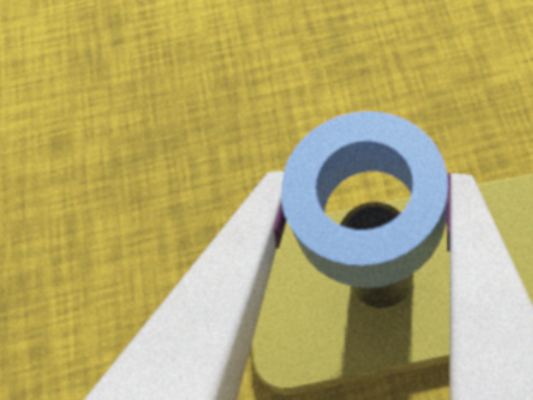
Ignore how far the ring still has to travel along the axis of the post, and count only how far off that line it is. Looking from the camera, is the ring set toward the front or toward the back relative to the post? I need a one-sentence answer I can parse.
It is set toward the back.

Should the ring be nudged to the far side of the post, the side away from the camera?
No

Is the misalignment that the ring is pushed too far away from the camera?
Yes
